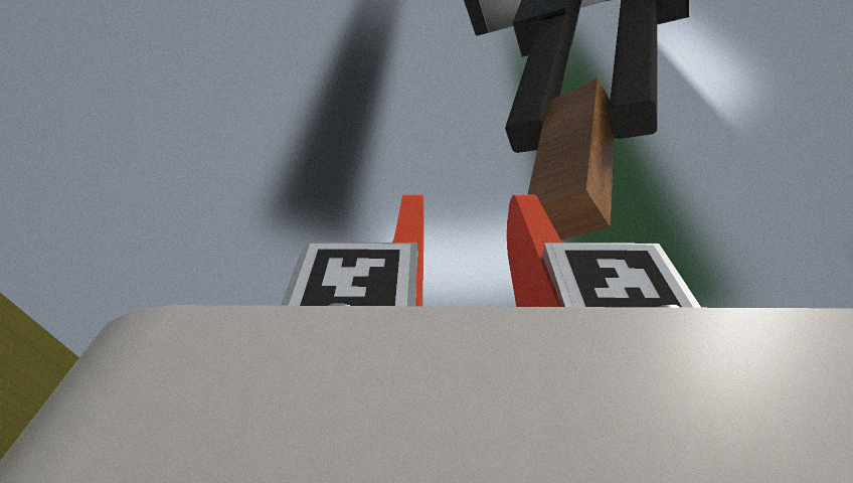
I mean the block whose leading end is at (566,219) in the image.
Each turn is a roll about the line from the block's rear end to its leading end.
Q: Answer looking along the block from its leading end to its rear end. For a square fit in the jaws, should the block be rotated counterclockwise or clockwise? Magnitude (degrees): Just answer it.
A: 16 deg clockwise
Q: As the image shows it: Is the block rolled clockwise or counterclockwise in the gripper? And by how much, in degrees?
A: 16 deg counterclockwise
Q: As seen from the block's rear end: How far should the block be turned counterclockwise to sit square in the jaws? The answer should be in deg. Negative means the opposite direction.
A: 16
